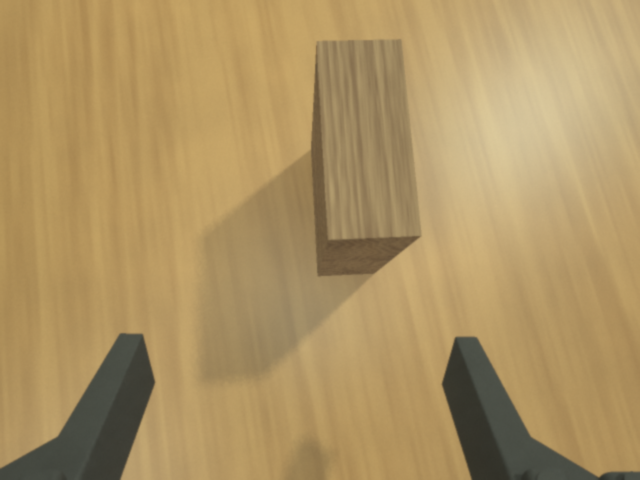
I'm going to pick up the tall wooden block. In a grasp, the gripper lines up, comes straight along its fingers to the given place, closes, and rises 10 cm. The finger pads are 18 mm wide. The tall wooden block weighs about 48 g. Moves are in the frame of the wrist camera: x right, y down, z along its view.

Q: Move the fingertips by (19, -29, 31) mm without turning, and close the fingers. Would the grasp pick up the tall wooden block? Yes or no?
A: Yes

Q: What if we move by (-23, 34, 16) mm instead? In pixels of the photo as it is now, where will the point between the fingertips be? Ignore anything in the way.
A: (220, 464)

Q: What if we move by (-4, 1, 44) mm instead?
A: (294, 330)
